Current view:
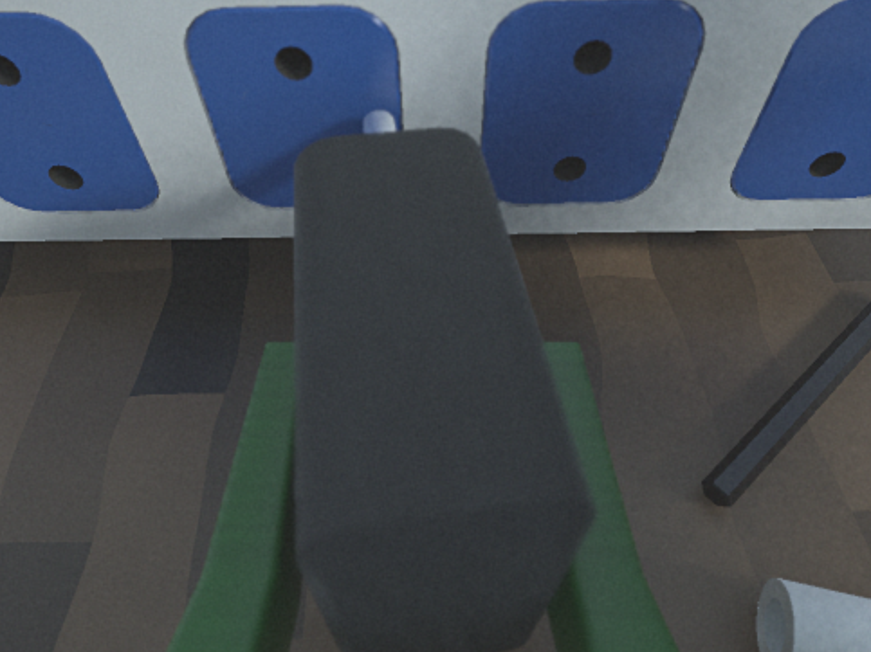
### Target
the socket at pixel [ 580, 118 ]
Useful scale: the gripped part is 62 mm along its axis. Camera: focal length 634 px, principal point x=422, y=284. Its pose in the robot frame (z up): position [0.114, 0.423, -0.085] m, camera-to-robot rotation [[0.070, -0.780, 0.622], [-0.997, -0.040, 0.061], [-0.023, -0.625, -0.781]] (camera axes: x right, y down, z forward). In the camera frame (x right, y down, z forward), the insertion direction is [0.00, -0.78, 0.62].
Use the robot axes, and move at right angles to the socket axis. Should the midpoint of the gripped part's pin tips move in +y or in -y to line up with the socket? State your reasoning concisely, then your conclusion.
Move right ≈ 29.6 mm, along [0.07, -0.99, 0.11]
Move away from the camera ≈ -5.2 mm, along [0.01, -0.11, -0.99]
y: 29.6 × -0.99 + -5.2 × -0.11 = -28.7 mm
Answer: -y

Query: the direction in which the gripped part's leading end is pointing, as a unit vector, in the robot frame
[0.98, 0.21, -0.03]

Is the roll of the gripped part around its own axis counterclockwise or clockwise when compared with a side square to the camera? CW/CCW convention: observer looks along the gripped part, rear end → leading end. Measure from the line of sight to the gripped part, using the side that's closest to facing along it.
Clockwise

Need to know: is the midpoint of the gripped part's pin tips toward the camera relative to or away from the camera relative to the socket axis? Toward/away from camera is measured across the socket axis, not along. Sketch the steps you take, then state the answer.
Leading end at x=381, y=174, socket at x=580, y=118
Gap along the axis ≈ 1.8 mm
Pushed straight in, it lands at x=382, y=166
Its miss has a component of 27.6 px away from the camera
Scale that way ≈ 5.36 px/mm
Offset = 27.6 / 5.36 = 5.1 mm
Answer: Away

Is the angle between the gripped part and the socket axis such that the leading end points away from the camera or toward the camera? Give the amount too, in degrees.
Away, 1°

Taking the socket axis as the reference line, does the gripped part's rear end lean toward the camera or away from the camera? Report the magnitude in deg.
Toward, 1°

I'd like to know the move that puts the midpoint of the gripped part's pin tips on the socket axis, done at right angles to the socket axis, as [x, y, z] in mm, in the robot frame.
[2.0, -28.8, 8.4]

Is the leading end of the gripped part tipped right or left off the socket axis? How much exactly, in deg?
Left, 8°

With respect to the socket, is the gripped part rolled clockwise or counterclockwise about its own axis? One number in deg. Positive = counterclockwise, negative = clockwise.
-1

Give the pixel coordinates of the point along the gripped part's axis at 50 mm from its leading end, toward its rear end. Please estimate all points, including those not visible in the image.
x=428, y=491

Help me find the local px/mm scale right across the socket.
7.2

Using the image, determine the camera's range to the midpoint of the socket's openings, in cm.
9.6 cm

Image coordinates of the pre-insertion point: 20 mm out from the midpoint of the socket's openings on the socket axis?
x=605, y=218

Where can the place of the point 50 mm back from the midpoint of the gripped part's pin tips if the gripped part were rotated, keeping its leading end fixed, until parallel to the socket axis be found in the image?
x=362, y=502
